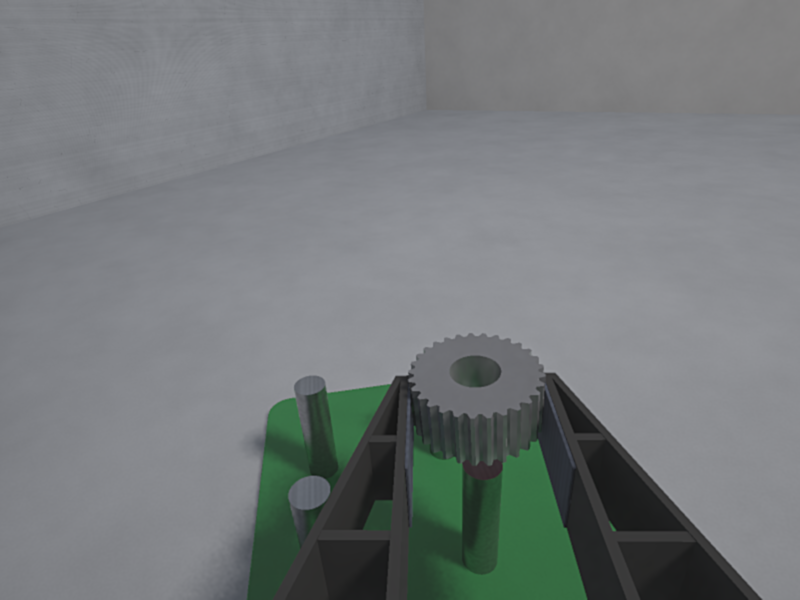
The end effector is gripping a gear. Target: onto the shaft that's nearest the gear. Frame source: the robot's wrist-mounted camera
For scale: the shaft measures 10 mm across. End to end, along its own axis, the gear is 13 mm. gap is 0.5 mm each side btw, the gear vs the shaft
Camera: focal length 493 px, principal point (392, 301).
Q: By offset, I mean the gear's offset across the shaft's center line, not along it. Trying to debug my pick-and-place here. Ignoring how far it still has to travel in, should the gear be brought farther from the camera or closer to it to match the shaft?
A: Farther
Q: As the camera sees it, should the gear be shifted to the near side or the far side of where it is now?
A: the far side
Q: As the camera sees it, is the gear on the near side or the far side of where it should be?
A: the near side
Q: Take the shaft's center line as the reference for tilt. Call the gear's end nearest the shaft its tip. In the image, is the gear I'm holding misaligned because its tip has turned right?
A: Yes
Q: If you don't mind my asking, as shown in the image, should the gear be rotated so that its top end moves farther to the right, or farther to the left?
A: Its top end should move 2.2° farther to the right.
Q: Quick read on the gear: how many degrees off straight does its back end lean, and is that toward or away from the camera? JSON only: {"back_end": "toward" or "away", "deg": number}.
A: {"back_end": "toward", "deg": 2.7}
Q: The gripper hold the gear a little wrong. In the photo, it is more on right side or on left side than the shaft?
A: Left side
